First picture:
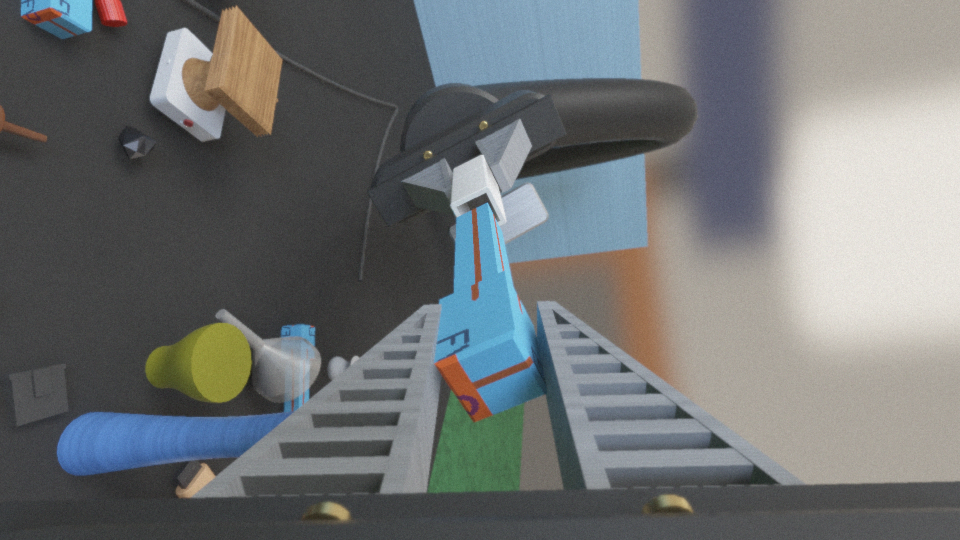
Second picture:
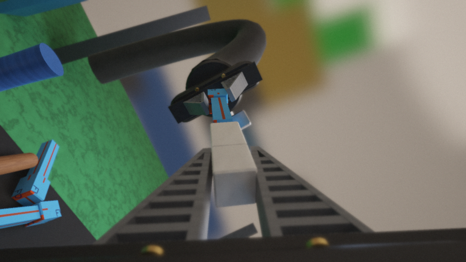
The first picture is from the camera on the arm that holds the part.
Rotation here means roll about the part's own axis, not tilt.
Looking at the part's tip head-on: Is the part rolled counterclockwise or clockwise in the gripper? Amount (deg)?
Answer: Clockwise, 24 degrees
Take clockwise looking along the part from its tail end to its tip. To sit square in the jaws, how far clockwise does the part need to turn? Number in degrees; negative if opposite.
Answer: +24
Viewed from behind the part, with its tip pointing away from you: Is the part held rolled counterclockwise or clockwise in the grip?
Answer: Counterclockwise
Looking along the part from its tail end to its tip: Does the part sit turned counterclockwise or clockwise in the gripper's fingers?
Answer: Counterclockwise
